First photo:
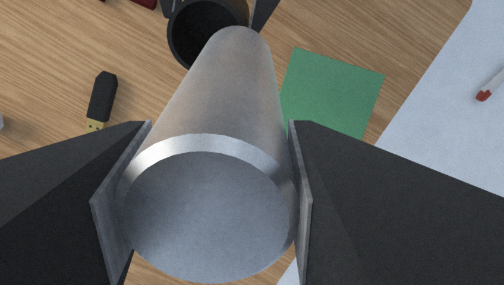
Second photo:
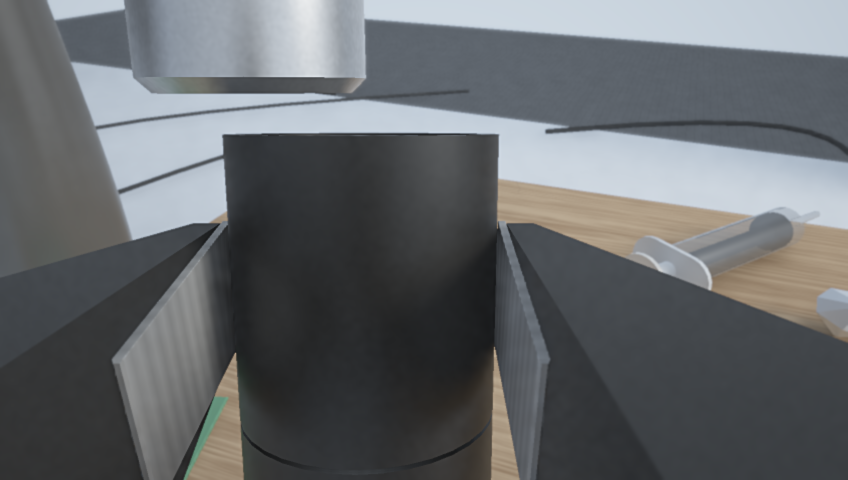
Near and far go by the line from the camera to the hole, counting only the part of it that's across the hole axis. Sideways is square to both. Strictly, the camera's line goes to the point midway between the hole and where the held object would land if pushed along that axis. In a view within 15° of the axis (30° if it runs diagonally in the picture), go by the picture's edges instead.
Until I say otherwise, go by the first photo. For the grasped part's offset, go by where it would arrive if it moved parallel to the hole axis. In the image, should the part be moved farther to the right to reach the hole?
No
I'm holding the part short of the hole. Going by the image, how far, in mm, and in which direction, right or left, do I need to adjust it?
16.6 mm, left
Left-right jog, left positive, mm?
16.6 mm
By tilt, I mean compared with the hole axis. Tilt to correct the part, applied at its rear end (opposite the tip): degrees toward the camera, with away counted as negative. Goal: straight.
-4°
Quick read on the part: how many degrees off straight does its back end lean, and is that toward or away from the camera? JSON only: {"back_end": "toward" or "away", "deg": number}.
{"back_end": "toward", "deg": 4}
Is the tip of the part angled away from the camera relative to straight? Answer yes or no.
yes
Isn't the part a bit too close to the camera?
No
